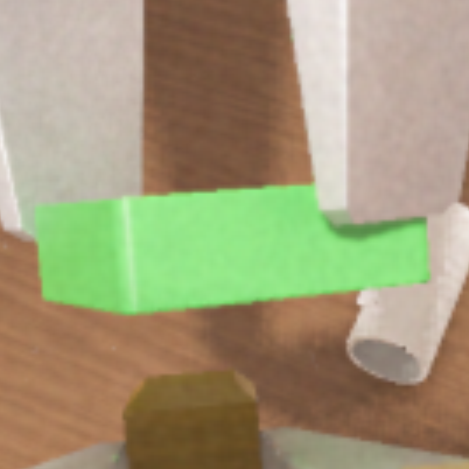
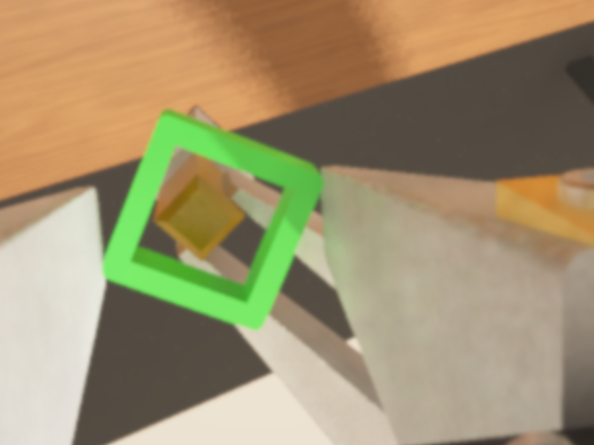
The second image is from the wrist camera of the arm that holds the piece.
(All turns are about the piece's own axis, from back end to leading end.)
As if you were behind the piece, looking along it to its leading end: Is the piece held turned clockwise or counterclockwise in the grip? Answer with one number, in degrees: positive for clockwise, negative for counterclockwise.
26
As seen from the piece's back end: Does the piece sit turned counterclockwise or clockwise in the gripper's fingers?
clockwise
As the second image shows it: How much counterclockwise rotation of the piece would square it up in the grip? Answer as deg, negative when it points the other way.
26
